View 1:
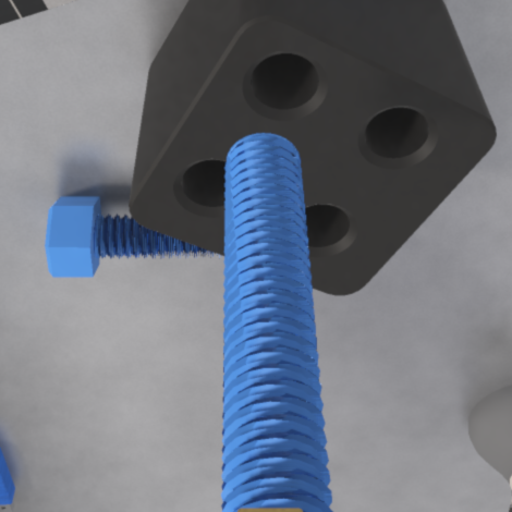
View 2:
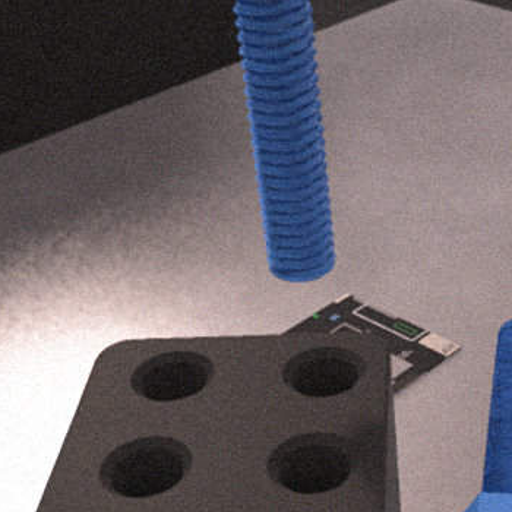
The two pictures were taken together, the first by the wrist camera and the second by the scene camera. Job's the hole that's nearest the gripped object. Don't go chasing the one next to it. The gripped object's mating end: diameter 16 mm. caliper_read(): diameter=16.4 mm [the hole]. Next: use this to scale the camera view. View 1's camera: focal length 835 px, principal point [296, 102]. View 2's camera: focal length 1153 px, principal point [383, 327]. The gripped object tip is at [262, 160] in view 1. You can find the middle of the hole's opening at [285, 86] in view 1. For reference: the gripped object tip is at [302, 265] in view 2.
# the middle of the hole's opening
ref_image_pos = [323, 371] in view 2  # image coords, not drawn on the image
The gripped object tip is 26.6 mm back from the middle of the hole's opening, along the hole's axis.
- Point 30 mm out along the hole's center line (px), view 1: [292, 169]
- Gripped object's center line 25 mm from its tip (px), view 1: [266, 246]
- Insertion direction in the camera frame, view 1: [-0.06, -0.59, 0.81]
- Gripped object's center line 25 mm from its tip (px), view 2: [291, 168]
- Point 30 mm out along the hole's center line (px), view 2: [312, 264]
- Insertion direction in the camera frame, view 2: [0.06, 0.82, 0.57]
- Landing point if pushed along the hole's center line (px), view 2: [312, 358]
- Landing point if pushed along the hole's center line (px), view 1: [259, 87]
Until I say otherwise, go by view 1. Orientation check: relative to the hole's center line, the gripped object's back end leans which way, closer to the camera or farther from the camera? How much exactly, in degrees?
0°
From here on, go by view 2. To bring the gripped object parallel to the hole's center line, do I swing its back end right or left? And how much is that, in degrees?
0°
